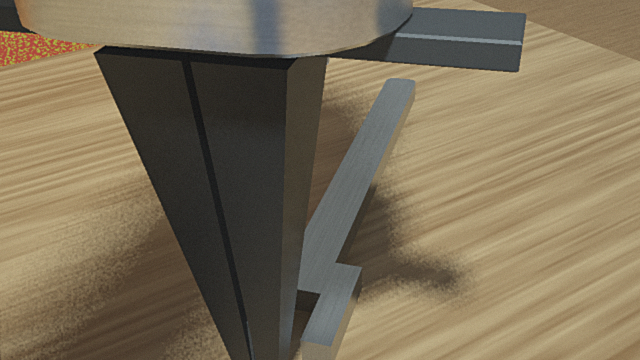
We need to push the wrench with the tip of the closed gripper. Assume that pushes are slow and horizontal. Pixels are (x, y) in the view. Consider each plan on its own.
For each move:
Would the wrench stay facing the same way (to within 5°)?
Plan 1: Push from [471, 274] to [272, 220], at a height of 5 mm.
No
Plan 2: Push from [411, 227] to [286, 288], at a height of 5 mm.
No
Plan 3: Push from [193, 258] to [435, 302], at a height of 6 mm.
No
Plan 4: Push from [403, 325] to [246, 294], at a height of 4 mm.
No
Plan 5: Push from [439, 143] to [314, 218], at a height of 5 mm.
Yes
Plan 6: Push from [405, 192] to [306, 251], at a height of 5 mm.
No
